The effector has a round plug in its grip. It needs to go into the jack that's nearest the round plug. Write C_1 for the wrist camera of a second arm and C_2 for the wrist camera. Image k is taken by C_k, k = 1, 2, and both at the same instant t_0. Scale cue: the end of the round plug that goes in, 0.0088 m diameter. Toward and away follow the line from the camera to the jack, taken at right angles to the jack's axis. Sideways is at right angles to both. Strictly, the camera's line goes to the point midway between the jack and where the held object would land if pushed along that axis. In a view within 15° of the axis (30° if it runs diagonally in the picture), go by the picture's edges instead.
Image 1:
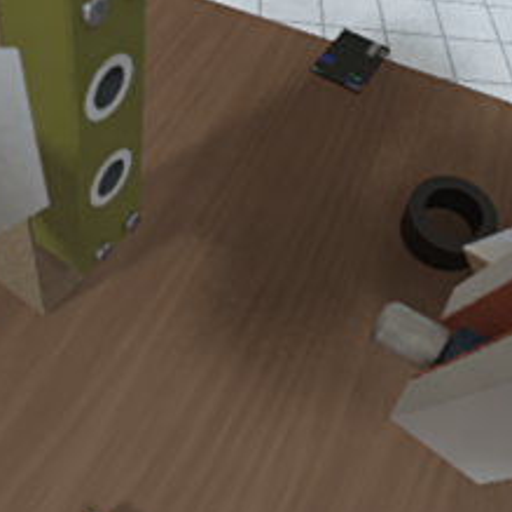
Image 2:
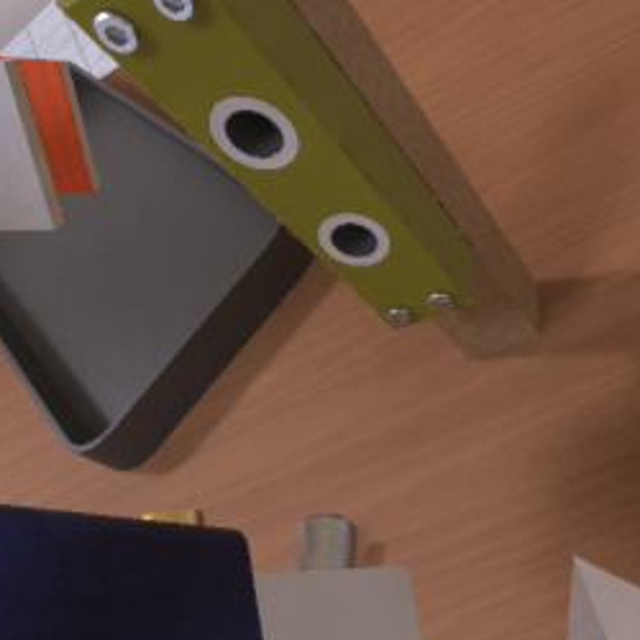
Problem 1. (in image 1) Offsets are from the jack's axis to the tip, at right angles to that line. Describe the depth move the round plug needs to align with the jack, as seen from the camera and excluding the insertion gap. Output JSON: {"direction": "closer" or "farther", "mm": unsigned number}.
{"direction": "farther", "mm": 2.3}

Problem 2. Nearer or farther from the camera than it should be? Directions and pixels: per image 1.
nearer

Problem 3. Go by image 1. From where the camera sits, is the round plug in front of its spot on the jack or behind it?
in front

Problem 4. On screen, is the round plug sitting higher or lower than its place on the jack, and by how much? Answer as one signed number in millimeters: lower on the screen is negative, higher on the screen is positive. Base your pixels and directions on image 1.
+1.7 mm

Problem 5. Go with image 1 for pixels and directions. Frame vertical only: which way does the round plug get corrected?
Toward the bottom

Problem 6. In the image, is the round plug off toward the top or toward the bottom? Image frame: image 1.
Top
